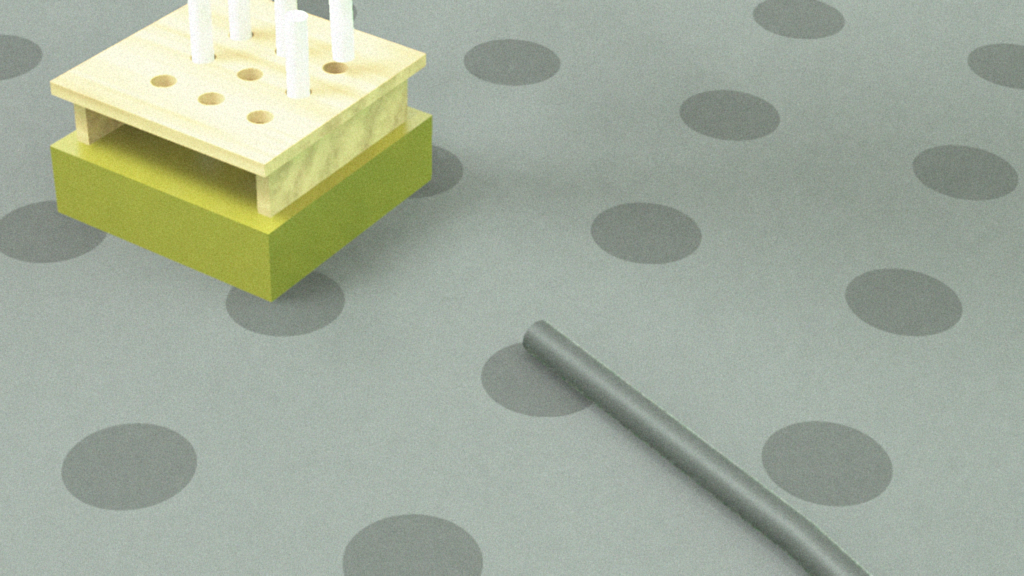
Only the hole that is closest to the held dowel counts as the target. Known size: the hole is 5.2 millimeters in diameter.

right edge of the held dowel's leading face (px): [354, 57]
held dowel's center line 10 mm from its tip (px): [341, 9]
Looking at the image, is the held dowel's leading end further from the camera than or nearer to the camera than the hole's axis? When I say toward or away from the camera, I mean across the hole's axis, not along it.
nearer
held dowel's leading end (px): [344, 57]
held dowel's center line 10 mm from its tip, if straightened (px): [343, 11]
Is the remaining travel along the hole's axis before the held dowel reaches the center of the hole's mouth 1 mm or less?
no
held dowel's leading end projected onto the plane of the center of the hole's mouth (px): [344, 70]
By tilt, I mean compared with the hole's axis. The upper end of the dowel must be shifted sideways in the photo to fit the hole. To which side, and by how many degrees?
Right, 2°
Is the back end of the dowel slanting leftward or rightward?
It slants leftward.
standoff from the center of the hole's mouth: 0.003 m
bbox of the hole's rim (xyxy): [322, 61, 348, 74]
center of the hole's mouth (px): [335, 67]
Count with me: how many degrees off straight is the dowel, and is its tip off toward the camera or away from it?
4 degrees, toward the camera.
